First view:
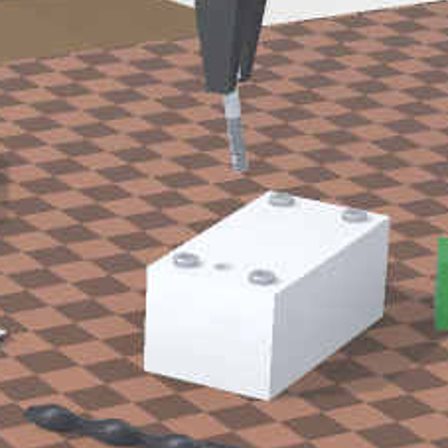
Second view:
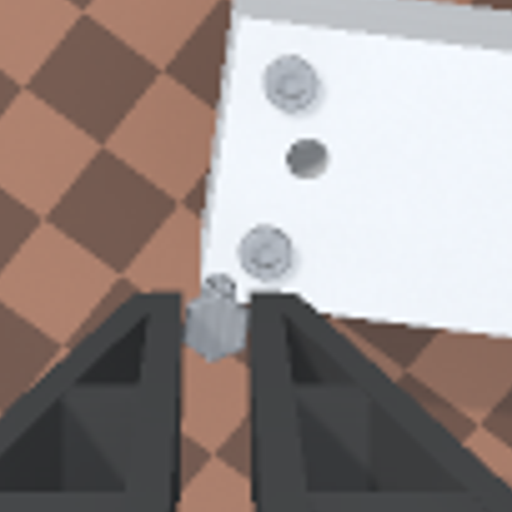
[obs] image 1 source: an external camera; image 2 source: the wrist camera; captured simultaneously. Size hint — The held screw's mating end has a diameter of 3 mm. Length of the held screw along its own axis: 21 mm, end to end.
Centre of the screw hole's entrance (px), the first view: (224, 267)
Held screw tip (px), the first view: (240, 169)
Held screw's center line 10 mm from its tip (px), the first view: (233, 119)
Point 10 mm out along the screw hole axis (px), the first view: (226, 219)
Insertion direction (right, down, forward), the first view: [-0.02, 0.92, 0.40]
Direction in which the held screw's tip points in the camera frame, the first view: [0.14, 0.93, 0.34]
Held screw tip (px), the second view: (218, 289)
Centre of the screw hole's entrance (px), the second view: (307, 159)
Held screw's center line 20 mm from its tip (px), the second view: (215, 327)
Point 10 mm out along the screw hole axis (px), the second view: (312, 187)
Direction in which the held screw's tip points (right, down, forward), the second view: [0.01, -0.09, 1.00]
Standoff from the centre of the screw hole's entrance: 23.6 mm
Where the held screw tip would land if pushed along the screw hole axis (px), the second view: (218, 211)
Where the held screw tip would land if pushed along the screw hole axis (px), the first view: (234, 285)

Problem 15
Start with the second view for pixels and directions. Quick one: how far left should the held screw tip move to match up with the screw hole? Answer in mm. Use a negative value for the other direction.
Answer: -8.7

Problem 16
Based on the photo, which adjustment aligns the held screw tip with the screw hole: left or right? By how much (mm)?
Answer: Right, 8.7 mm

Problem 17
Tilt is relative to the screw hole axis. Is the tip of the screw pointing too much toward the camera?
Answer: No

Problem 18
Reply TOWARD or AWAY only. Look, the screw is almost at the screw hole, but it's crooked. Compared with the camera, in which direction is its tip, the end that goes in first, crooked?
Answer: AWAY

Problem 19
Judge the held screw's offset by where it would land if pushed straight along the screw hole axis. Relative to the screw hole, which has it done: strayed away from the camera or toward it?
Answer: away
